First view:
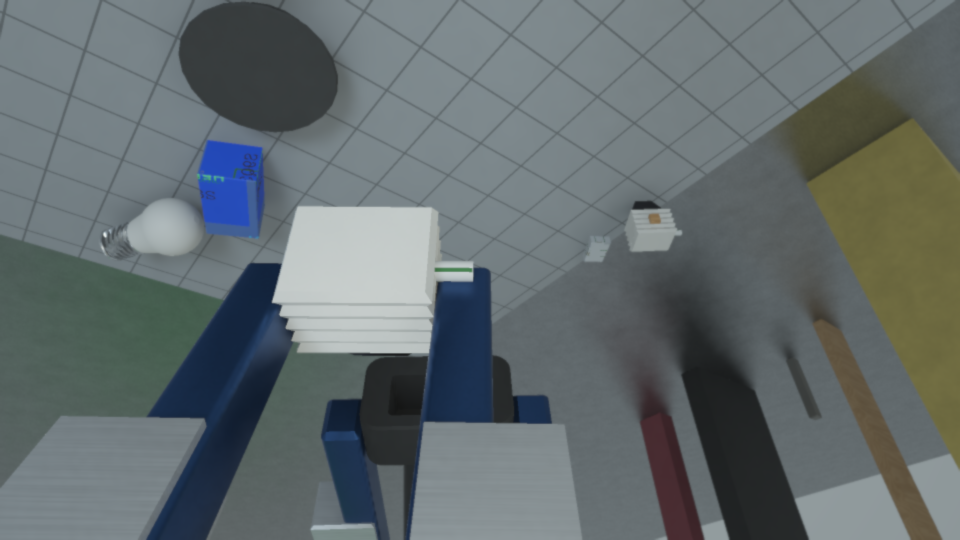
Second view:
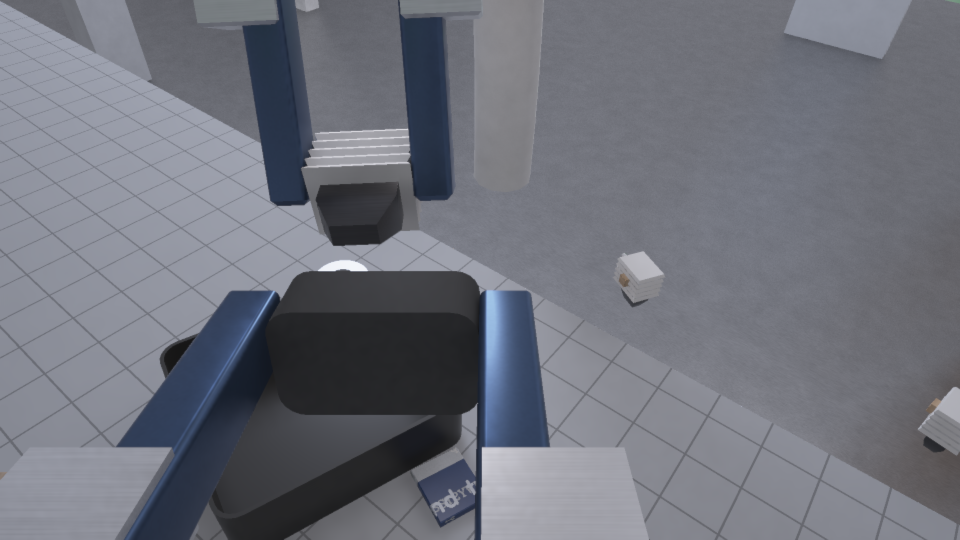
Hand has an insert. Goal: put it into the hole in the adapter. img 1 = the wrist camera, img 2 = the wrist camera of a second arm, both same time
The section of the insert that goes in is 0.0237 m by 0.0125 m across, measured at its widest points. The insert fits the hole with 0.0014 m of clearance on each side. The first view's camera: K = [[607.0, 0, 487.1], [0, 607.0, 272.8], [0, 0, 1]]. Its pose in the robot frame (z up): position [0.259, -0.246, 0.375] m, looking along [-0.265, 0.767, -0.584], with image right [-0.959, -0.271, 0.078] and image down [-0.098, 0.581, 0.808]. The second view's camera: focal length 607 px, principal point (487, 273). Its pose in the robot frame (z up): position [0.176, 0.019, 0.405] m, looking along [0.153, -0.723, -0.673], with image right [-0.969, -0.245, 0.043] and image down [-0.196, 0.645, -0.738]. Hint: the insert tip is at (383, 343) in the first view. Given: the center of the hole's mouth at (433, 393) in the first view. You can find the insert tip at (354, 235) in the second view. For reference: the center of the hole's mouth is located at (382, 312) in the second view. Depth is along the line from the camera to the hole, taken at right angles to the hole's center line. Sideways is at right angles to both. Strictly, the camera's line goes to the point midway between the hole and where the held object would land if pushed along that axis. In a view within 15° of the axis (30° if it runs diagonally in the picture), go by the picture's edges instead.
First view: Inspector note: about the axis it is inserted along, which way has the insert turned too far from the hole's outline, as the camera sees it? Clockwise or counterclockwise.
clockwise
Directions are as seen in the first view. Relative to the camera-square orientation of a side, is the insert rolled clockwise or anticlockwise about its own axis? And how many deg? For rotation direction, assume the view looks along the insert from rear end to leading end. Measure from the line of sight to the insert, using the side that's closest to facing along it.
18 deg clockwise
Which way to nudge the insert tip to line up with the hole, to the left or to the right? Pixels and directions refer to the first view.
right
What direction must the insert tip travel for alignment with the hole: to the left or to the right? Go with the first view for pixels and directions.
right
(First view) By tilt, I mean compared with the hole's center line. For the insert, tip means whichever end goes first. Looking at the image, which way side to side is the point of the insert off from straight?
Right
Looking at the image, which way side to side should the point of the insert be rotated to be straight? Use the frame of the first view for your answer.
Left
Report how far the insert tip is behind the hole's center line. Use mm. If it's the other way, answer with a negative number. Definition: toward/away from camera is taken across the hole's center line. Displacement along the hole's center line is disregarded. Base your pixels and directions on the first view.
-5.4
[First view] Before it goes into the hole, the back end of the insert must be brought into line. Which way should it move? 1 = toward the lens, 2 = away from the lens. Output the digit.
2
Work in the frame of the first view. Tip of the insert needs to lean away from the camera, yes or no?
No
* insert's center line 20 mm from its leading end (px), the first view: (372, 301)
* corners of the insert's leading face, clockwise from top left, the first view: (358, 331), (410, 332), (407, 356), (355, 355)
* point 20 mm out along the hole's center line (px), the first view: (430, 349)
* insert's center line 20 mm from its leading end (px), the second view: (363, 195)
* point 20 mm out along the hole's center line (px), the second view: (393, 273)
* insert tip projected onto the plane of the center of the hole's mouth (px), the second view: (330, 288)
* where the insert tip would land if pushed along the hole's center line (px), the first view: (392, 413)
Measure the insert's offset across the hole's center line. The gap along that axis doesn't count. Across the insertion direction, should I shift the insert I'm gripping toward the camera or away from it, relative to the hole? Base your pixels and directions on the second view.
I should shift it away from the camera.
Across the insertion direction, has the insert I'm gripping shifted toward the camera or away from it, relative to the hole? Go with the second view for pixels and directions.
It has shifted toward the camera.
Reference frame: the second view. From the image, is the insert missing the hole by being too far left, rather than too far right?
Yes
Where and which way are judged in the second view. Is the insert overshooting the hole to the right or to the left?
left
